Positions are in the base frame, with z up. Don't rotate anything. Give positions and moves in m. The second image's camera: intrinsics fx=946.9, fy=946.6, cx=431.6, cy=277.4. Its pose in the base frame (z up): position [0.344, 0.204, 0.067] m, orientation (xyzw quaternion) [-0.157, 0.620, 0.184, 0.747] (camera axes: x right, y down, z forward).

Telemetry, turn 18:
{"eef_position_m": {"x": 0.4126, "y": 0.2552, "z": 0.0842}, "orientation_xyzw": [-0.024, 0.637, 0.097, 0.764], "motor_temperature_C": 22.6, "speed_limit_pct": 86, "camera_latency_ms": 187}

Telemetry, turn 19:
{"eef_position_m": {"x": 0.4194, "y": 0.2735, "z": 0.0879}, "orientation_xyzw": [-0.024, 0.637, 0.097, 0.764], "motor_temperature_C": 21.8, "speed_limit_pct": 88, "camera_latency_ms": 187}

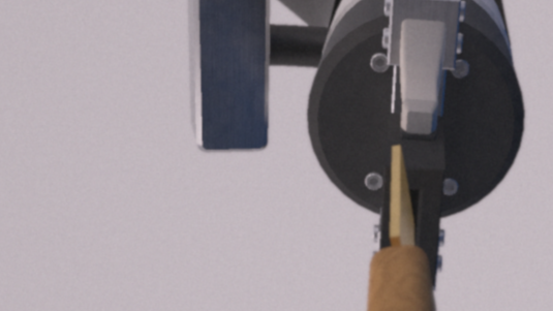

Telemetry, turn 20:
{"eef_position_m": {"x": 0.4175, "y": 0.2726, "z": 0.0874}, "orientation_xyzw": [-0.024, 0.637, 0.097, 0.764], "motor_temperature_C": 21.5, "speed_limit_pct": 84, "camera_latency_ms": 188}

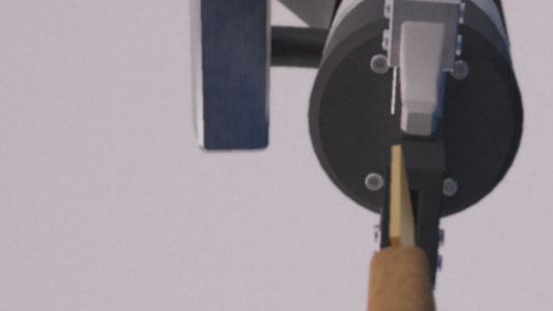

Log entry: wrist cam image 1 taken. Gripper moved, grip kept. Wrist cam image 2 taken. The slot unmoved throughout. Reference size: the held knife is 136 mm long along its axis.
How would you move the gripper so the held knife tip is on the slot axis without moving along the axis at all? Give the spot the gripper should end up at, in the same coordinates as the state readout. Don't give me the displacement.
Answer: {"x": 0.4175, "y": 0.2880, "z": 0.0874}
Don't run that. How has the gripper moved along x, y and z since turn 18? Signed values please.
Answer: {"x": 0.0049, "y": 0.0174, "z": 0.0032}
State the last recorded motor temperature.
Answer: 21.5 C
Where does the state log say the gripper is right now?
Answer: {"x": 0.4175, "y": 0.2726, "z": 0.0874}
